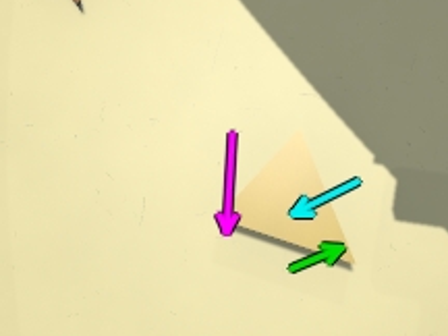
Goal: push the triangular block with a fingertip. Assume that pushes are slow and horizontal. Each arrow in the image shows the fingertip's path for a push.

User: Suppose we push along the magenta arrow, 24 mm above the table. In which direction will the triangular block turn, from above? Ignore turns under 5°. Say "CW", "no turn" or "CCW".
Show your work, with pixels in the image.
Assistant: The push goes from (232, 134) to (226, 232).
In the image, it goes mostly down.
The center of mass is at (290, 204).
The push's line passes left of the center of mass.
Pushing down, left of the center of mass, turns it counterclockwise.
Answer: CCW
